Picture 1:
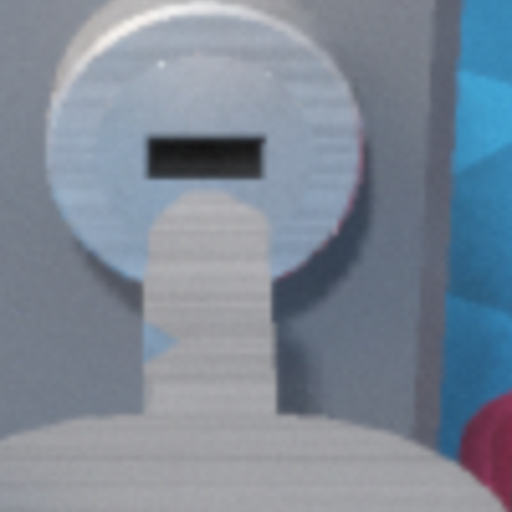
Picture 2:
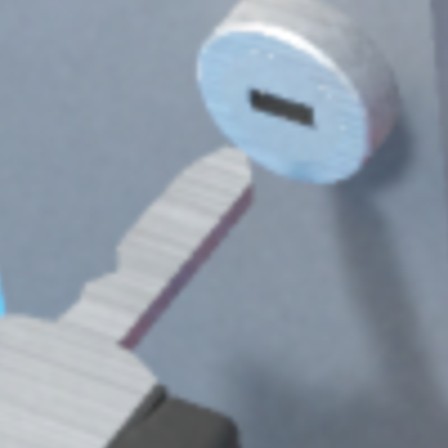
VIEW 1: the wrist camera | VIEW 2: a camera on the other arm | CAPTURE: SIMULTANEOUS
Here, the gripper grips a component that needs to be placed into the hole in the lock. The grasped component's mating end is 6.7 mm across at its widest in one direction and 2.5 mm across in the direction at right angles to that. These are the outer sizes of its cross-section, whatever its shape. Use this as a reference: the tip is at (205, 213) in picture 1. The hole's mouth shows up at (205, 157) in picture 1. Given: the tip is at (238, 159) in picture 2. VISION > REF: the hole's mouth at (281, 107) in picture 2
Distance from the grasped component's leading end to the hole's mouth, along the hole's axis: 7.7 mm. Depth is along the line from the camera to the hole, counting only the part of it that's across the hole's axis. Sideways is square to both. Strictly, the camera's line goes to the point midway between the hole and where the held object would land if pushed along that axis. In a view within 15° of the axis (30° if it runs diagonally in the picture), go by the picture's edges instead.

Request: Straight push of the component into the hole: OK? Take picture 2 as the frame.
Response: Yes. It's lined up and straight, so slide it straight in.
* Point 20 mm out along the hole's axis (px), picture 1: (205, 317)
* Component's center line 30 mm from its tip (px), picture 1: (204, 502)
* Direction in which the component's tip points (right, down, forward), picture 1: [0.00, -0.50, 0.87]
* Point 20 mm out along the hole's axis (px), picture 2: (164, 247)
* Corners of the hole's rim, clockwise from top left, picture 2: (247, 86), (313, 106), (315, 129), (250, 108)
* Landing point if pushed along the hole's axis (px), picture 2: (281, 107)
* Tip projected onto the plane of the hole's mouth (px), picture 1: (205, 157)
